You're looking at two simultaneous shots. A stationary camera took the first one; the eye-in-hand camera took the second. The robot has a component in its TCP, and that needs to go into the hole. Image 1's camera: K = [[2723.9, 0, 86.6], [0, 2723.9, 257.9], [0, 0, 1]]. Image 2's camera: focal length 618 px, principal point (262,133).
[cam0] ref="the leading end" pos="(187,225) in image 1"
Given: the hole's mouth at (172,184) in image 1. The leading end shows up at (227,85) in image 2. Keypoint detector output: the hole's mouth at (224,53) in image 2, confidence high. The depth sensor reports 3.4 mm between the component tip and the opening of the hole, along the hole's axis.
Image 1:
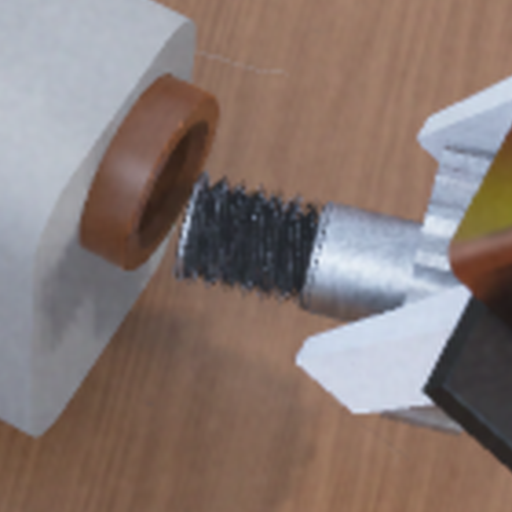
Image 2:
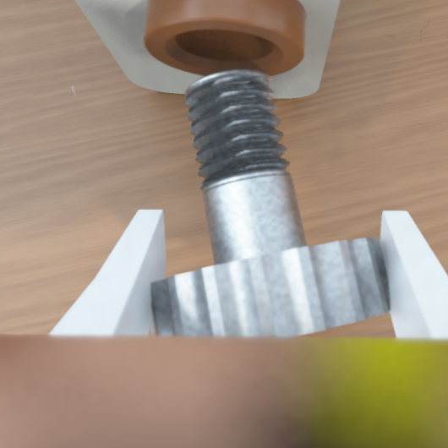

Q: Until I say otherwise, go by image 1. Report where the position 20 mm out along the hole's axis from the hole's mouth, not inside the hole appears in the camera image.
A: (277,237)
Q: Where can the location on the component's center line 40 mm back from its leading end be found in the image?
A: (416,280)
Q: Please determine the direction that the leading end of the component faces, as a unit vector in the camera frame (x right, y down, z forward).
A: [-0.96, -0.23, 0.13]
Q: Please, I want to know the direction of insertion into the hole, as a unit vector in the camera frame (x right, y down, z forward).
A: [-0.86, -0.44, 0.24]
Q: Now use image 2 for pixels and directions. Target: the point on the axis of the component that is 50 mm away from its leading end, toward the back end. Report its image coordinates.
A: (273,316)
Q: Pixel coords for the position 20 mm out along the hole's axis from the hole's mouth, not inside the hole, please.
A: (217,147)
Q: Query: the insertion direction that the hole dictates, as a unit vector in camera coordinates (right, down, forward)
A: [0.06, -0.97, 0.24]
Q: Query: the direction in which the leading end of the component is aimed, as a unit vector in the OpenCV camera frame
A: [-0.20, -0.95, 0.25]
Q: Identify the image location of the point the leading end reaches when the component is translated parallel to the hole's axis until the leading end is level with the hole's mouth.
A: (228,70)
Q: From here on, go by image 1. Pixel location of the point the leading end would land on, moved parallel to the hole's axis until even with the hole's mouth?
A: (170,216)
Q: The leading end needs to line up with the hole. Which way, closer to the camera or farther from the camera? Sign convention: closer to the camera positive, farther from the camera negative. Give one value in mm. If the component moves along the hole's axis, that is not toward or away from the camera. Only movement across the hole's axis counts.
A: 9.1
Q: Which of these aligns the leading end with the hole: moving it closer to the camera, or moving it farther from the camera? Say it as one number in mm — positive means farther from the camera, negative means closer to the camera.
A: -9.1
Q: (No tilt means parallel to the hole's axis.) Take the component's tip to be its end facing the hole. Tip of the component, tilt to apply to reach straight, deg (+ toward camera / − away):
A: -7°
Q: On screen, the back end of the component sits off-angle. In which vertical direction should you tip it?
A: Down
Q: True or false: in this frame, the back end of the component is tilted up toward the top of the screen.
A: True
